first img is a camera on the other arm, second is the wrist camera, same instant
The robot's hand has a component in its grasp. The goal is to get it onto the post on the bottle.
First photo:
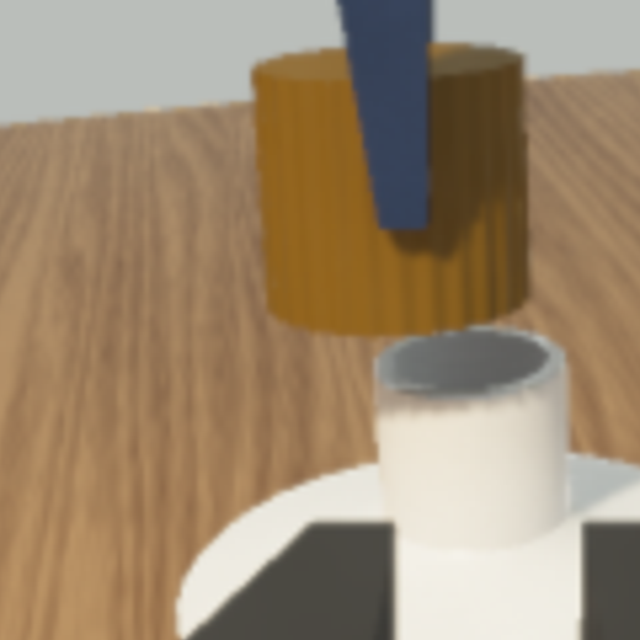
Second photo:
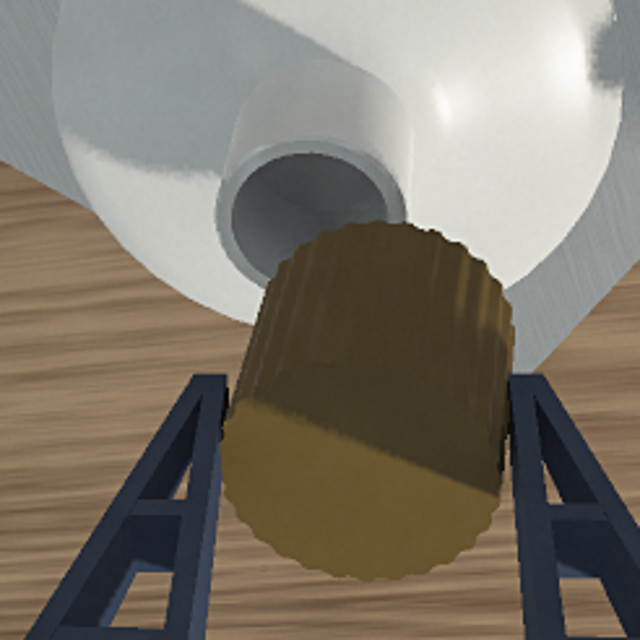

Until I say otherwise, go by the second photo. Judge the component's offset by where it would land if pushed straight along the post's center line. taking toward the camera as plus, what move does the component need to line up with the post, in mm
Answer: +5 mm
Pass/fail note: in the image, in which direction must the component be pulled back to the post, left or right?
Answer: Left
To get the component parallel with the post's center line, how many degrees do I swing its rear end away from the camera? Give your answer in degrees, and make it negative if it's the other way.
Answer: 0
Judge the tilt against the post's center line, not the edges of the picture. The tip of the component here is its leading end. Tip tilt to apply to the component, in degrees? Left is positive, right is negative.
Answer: +4°
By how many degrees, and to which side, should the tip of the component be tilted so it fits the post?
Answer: 4° to the left
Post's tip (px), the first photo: [468, 359]
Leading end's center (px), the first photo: [398, 298]
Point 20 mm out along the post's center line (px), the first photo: [459, 174]
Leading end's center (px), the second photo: [385, 330]
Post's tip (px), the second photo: [309, 223]
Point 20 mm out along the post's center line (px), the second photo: [291, 333]
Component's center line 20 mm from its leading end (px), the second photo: [361, 452]
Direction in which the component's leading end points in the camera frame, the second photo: [0.21, -0.62, 0.76]
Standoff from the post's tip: 1.0 cm
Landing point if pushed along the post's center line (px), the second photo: [390, 276]
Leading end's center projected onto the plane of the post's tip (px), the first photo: [404, 392]
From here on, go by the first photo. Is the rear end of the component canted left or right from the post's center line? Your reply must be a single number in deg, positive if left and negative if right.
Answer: -1
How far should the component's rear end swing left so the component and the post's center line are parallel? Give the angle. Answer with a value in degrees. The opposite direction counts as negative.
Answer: 1
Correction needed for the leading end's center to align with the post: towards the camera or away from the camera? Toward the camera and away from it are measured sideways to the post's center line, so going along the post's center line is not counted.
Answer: Away
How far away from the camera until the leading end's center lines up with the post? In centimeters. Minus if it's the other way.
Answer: 0.8
